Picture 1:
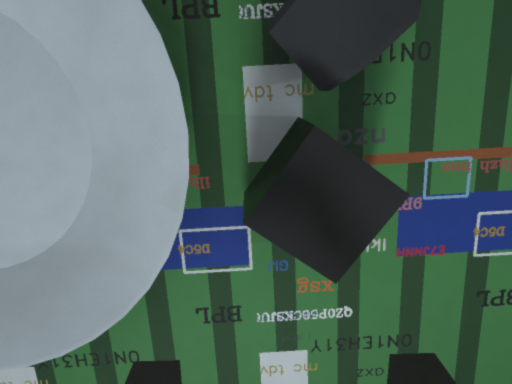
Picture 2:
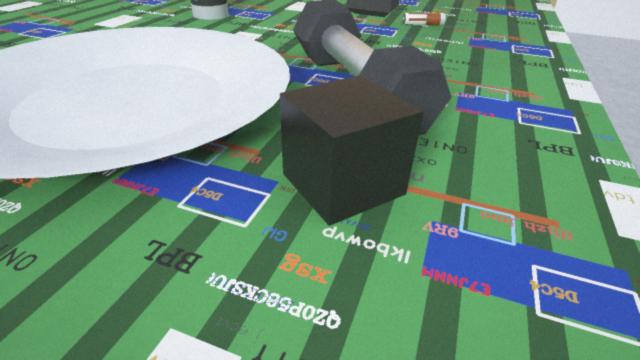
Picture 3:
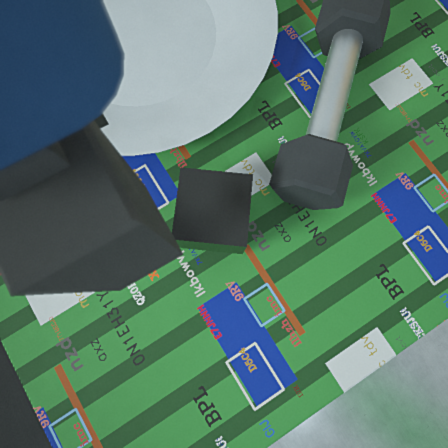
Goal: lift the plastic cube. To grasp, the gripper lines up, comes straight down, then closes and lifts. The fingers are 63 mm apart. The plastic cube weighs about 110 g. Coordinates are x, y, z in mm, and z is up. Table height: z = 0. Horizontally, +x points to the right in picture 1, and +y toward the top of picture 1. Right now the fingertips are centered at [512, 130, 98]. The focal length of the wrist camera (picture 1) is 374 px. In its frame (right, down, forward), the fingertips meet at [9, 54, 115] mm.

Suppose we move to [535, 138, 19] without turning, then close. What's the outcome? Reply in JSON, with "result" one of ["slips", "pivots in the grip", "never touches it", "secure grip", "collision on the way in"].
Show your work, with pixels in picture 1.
Open fingertips: [252, 244] and [375, 241]
Their height above the table: 19 mm
Way in: clear.
The fingers overlap it by 30 mm from their tips.
They meet a corner or a slope.
That's too steep for friction to hold.
Answer: {"result": "slips"}
